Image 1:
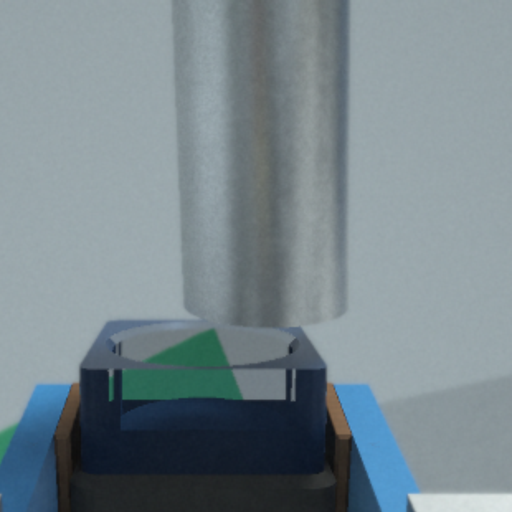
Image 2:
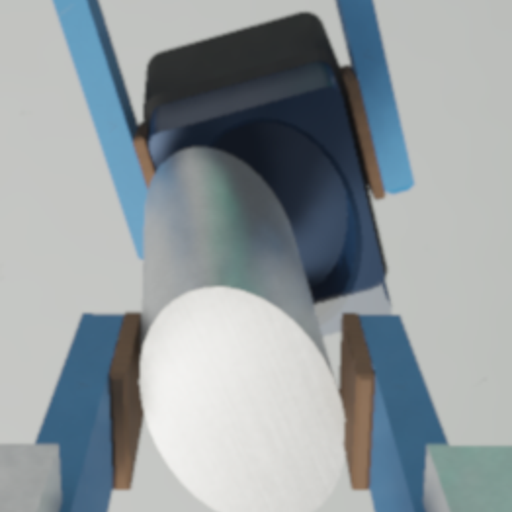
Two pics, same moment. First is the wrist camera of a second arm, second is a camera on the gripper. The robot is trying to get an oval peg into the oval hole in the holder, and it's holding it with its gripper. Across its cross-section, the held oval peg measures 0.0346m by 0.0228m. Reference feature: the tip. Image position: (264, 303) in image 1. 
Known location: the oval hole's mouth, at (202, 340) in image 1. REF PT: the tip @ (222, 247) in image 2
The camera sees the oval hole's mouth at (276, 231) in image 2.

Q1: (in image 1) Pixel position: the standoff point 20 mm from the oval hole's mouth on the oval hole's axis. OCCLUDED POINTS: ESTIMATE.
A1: (202, 200)
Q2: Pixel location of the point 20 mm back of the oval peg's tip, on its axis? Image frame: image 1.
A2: (261, 158)
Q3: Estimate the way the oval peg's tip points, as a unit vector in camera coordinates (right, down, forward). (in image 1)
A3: [0.04, 0.96, 0.27]
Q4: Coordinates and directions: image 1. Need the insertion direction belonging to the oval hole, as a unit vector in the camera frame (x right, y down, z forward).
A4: [0.00, 0.98, 0.22]
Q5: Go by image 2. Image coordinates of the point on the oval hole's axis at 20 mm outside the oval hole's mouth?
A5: (285, 286)
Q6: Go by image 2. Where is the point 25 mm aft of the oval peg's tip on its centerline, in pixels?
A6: (231, 312)
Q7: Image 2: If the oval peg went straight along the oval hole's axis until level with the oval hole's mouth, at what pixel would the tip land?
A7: (221, 233)
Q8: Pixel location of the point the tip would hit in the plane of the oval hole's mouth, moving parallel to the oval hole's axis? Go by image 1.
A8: (263, 343)
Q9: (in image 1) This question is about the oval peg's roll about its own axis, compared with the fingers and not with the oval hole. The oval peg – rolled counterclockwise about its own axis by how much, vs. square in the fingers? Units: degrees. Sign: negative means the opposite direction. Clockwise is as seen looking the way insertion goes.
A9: 22
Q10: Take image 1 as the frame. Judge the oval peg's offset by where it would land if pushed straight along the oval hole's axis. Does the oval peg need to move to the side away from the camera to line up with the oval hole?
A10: Yes
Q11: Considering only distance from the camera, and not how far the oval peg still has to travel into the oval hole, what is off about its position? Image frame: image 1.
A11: It is too close to the camera
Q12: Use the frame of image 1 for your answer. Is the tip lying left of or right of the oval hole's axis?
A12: Right
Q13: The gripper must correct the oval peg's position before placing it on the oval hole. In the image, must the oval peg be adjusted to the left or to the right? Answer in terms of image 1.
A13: To the left
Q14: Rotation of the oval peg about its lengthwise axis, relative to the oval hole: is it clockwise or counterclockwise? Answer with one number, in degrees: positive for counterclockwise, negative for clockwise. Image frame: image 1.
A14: 6
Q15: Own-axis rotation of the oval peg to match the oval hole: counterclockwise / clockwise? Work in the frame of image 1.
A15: Clockwise
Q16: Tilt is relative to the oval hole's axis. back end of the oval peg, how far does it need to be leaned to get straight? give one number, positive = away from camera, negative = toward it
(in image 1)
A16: +3°
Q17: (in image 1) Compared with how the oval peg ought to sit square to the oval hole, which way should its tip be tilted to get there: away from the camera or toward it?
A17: Toward it
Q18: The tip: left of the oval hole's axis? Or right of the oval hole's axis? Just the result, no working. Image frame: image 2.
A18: Left
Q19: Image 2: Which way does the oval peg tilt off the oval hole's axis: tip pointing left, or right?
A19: Left
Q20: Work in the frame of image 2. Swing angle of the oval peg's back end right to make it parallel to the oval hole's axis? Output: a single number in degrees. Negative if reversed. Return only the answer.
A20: -2
